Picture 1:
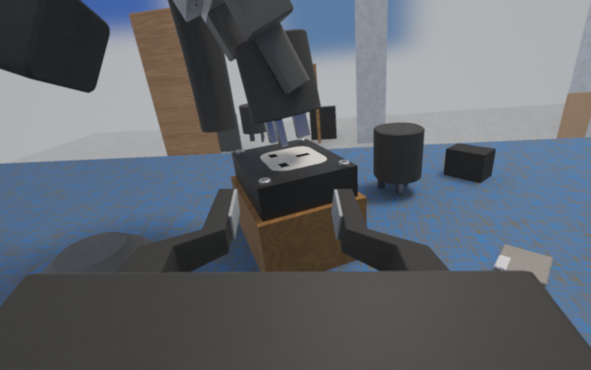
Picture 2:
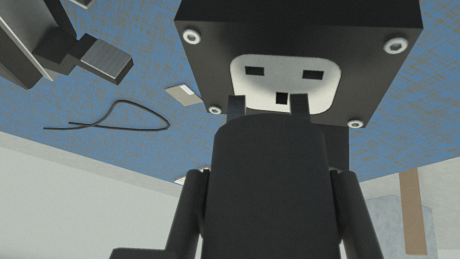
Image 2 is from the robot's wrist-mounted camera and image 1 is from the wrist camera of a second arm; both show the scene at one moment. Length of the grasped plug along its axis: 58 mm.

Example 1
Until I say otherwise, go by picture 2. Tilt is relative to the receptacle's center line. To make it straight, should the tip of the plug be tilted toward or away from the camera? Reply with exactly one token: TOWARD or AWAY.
TOWARD

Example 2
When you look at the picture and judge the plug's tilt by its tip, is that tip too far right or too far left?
The tip is too far left.

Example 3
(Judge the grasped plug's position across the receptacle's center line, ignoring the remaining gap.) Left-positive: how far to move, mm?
-4.4 mm

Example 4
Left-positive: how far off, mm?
4.4 mm
